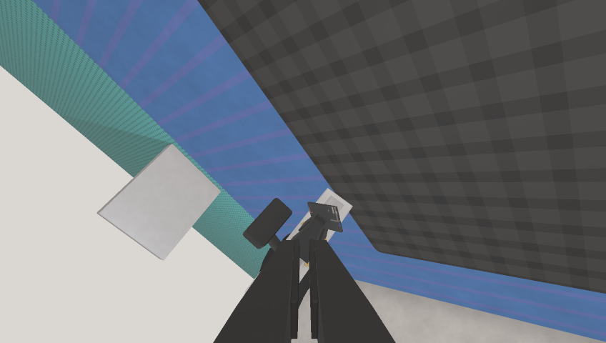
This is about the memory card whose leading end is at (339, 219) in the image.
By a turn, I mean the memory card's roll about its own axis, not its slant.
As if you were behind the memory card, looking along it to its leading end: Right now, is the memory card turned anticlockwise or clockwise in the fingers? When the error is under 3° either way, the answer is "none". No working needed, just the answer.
Anticlockwise
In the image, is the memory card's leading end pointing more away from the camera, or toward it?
Toward
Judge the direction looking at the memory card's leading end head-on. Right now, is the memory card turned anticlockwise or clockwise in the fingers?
Clockwise
